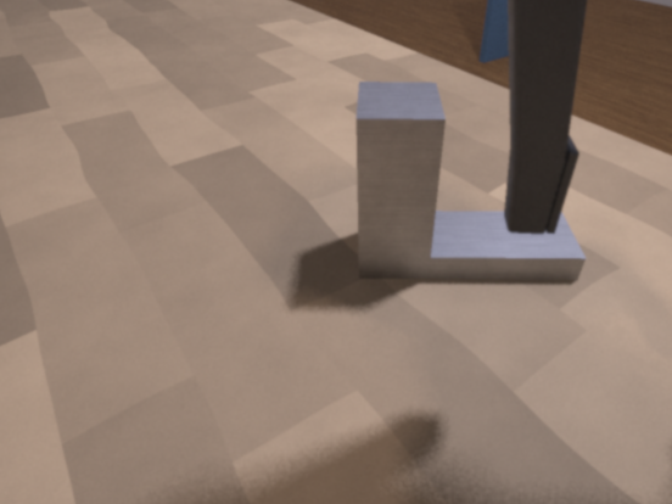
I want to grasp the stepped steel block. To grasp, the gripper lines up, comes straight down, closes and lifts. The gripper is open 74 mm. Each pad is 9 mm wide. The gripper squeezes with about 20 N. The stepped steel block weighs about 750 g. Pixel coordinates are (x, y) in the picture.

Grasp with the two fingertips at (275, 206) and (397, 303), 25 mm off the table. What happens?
The fingers miss it, and close on air.
